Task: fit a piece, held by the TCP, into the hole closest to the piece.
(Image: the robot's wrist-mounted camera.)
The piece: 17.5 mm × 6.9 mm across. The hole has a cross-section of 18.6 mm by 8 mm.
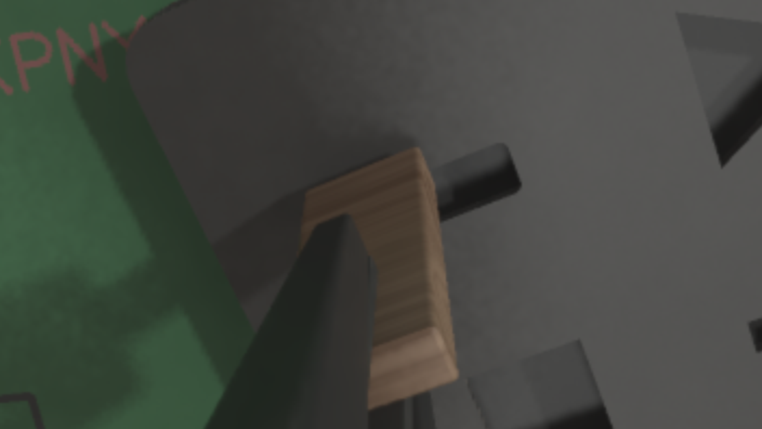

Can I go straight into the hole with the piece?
Not yet. Tilt the piece's tail end 4.3° toward the camera, pivoting on its tip. Move the piece 12 mm right and 1 mm away from the camera. Then guide it straight in.
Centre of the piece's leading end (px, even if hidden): [369, 188]
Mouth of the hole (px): [453, 189]
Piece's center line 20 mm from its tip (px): [369, 248]
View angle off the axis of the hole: 17.8°
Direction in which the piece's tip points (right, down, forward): [0.05, -0.52, 0.85]
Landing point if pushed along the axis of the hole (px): [370, 180]
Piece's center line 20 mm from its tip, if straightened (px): [364, 237]
